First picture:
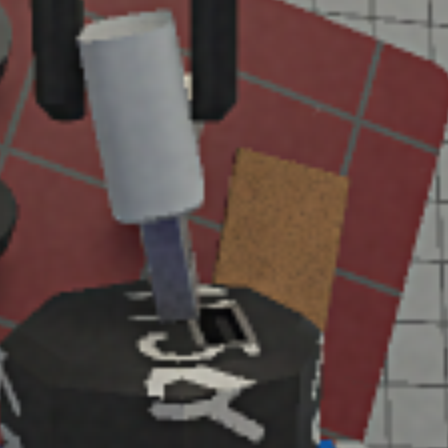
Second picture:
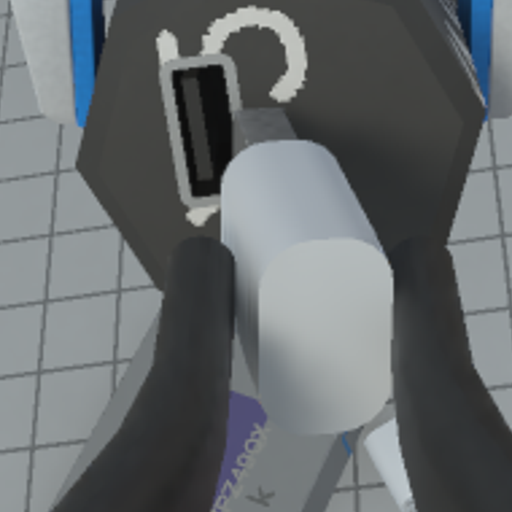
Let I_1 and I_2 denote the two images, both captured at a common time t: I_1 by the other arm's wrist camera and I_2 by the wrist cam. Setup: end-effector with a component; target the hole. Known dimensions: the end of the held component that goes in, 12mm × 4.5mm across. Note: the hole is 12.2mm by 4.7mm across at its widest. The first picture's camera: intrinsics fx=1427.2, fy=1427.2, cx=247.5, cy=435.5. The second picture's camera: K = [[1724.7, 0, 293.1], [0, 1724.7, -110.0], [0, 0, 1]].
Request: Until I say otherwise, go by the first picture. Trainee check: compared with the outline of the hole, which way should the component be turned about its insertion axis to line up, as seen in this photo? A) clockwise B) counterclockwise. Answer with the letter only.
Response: B
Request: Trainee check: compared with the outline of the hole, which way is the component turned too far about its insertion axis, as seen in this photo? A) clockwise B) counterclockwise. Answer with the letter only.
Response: A
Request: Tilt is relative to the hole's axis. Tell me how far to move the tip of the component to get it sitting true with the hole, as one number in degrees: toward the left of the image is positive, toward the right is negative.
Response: 10°
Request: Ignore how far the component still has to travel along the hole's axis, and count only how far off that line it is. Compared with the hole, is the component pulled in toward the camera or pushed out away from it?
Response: Pushed out
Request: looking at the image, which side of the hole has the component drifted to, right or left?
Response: left
